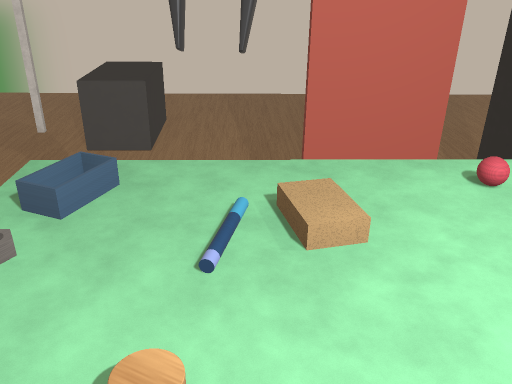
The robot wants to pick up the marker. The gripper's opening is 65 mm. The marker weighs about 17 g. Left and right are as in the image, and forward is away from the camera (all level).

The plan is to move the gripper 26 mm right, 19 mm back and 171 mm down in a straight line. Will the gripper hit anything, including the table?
No
